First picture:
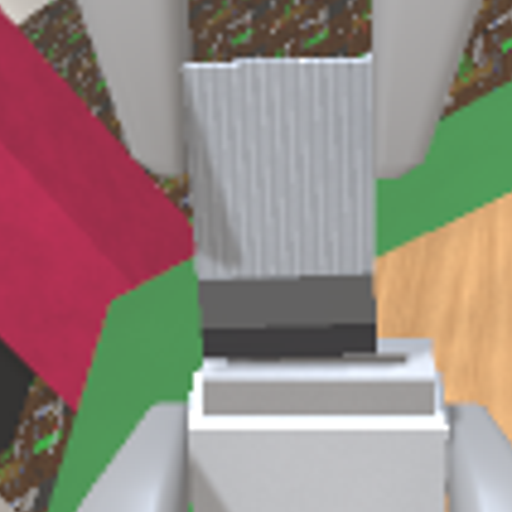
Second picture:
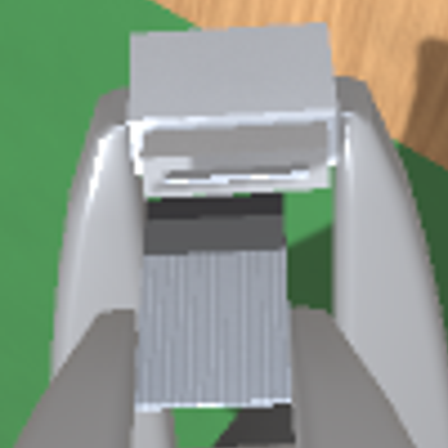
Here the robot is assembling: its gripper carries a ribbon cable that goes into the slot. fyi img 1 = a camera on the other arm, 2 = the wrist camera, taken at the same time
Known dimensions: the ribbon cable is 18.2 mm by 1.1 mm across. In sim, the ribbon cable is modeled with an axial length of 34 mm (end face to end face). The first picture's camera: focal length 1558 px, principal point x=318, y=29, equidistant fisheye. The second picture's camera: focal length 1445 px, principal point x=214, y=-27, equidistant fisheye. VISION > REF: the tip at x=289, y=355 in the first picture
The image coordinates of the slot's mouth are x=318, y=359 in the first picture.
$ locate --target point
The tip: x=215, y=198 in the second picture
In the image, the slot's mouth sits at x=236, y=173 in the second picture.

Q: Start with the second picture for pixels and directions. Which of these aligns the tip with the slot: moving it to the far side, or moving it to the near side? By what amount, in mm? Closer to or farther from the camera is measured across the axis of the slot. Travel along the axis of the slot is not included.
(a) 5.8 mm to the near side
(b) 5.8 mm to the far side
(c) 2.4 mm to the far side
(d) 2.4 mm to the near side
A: d

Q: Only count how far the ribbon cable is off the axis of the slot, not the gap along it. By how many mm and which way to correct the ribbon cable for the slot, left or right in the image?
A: 2.9 mm right

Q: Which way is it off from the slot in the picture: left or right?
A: Left

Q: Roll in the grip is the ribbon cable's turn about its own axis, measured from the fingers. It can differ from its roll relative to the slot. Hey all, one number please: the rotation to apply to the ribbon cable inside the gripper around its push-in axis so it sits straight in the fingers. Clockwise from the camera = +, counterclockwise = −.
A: 4.4°

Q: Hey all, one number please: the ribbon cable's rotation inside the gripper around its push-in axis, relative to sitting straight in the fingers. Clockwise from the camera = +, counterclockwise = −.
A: -4.4°

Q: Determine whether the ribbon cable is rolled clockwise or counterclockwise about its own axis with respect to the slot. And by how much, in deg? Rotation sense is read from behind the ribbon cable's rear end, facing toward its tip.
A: 1.5° counterclockwise
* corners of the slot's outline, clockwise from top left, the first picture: x=230, y=354, x=405, y=354, x=406, y=363, x=229, y=363
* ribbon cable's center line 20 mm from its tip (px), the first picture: x=282, y=187
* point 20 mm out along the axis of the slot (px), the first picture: x=318, y=197
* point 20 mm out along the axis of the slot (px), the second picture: x=241, y=291
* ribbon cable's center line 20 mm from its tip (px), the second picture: x=213, y=315
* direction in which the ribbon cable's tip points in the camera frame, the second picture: [0.01, -0.60, 0.80]
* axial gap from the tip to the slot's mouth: 2.1 mm
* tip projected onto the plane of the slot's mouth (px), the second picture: x=214, y=186
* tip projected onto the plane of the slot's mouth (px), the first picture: x=289, y=371

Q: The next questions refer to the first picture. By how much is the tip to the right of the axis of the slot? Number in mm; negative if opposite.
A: -3.0

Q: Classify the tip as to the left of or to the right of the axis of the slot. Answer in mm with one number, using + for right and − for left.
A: -3.0
